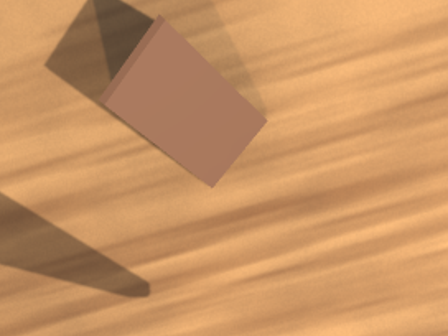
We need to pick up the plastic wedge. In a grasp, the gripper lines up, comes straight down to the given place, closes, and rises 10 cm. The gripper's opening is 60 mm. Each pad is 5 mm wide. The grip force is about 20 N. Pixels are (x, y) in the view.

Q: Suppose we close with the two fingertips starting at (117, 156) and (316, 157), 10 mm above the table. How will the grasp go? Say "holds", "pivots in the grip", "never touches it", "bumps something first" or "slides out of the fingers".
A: slides out of the fingers
